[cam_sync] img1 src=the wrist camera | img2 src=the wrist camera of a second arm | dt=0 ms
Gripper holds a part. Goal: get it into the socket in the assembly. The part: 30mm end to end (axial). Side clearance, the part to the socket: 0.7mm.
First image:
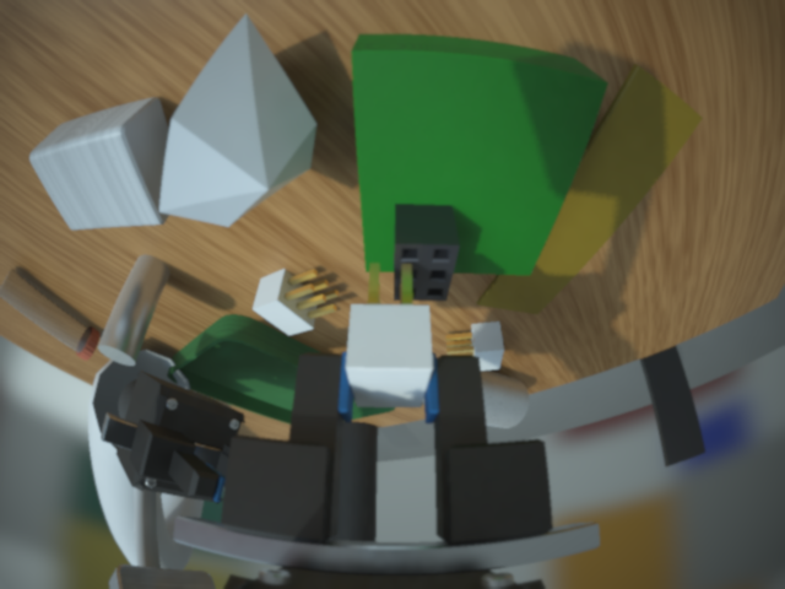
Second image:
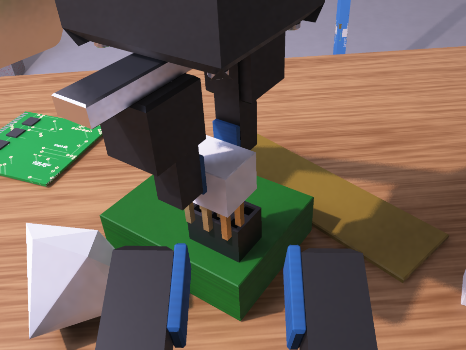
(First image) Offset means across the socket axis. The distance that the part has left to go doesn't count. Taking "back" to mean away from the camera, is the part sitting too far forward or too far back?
too far back
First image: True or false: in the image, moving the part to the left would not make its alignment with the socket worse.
False
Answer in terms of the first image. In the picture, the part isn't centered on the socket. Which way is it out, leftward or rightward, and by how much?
Leftward, 9.1 mm
